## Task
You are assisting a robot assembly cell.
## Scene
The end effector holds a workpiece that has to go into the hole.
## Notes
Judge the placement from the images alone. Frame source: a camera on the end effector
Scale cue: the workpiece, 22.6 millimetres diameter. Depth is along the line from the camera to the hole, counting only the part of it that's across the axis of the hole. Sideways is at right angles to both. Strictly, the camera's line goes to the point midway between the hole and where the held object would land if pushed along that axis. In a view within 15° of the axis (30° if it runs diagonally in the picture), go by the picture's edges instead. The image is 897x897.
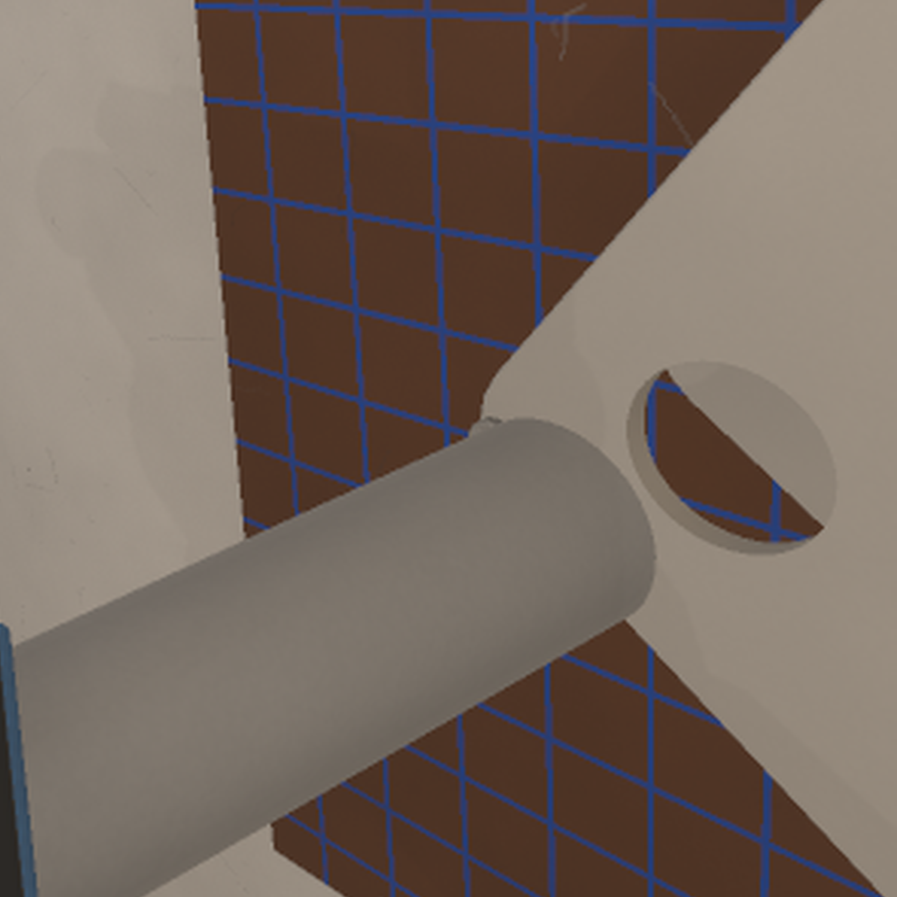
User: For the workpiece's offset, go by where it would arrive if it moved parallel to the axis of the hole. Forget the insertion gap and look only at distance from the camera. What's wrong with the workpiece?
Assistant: Too far from the camera.
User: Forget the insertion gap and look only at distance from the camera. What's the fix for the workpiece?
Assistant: Move it toward the camera.
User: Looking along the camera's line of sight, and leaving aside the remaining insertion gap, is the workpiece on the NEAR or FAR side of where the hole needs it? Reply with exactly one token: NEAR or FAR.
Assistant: FAR
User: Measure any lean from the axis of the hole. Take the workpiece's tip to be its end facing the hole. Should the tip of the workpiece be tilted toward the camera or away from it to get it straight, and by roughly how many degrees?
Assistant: Away from the camera, 2°
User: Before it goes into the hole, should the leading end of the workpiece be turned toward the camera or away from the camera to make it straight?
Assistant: away
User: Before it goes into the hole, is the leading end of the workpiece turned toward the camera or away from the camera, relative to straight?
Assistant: toward
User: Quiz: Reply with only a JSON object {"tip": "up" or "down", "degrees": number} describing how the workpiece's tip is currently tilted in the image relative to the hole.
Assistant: {"tip": "down", "degrees": 3}
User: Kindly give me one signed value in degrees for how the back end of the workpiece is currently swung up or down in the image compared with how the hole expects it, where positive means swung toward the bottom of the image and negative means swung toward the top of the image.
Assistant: -3°
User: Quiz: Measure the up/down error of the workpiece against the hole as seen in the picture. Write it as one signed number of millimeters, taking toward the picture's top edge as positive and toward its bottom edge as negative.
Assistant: +3.8 mm
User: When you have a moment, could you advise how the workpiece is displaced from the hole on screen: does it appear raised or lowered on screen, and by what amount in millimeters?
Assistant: Raised, 3.8 mm
